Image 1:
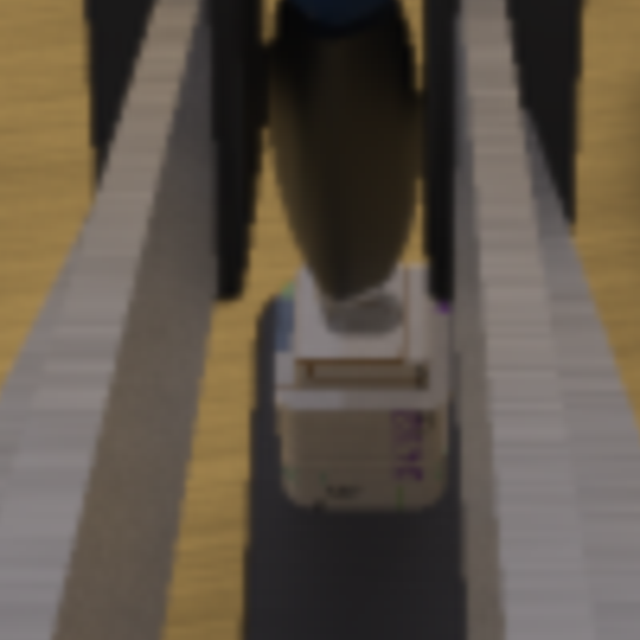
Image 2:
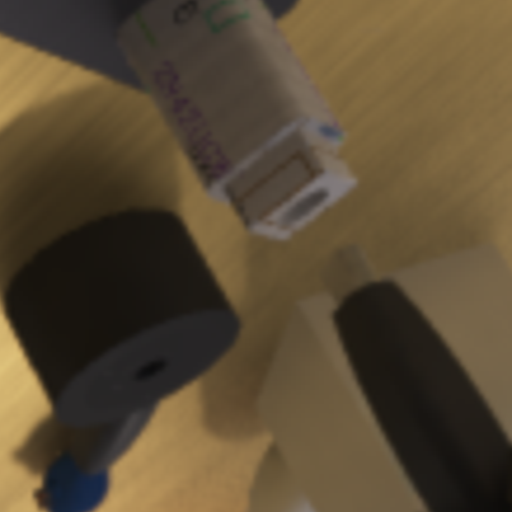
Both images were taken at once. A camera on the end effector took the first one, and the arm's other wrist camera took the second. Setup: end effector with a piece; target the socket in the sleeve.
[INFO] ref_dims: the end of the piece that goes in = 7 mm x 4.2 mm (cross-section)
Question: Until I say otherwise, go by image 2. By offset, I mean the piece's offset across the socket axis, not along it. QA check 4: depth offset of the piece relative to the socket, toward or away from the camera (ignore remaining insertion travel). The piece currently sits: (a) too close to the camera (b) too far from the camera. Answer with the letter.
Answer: a

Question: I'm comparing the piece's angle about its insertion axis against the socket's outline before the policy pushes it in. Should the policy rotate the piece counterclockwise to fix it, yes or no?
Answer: No.

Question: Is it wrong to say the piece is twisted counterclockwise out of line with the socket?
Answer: No
